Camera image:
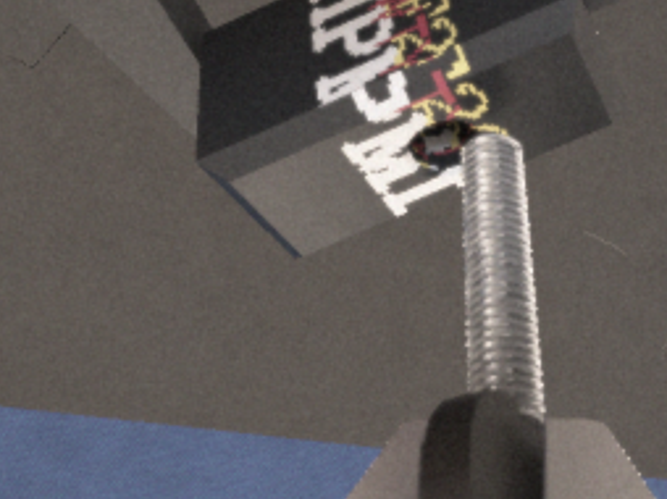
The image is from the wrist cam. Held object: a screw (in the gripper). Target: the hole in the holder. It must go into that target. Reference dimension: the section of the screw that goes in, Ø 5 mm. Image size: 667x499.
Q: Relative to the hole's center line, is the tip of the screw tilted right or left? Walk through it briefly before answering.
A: Tip at (491, 152)
20 mm back along its center line: (505, 386)
If it were straight, that would be at (550, 373)
The difference has a component of 46.5 px left
At about 15.69 px/mm, that's 46.5 / 15.69 = 3.0 mm
Its back end leans asin(3.0 / 20) = 9° that way, so its tip points right
Answer: Right

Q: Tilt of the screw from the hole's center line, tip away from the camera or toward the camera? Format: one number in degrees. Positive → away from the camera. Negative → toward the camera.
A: -1
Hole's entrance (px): (445, 149)
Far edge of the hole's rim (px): (451, 172)
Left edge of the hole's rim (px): (411, 157)
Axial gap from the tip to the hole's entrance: 3.3 mm
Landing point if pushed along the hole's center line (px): (484, 124)
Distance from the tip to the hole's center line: 4.0 mm
